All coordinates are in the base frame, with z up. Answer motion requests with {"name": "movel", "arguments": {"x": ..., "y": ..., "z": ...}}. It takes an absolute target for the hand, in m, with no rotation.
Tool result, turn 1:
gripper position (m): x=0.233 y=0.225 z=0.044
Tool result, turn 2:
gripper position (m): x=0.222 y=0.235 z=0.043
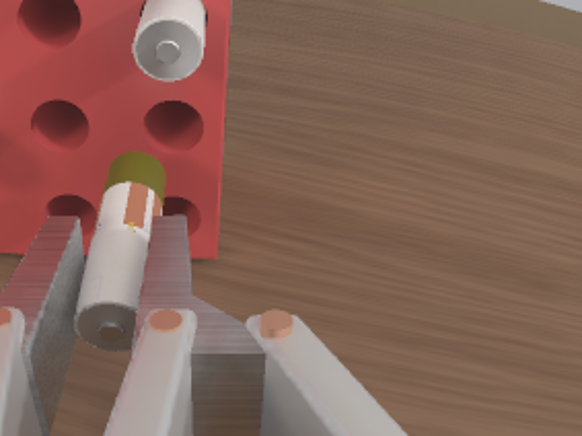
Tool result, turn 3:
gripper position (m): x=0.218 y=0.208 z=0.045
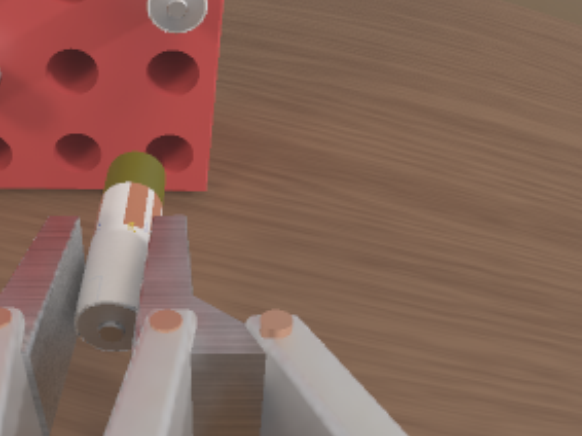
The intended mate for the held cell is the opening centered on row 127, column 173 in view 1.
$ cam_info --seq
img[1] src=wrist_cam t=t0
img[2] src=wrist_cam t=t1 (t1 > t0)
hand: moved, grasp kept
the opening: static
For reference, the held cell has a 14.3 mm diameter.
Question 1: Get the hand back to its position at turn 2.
{"name": "movel", "arguments": {"x": 0.222, "y": 0.235, "z": 0.043}}
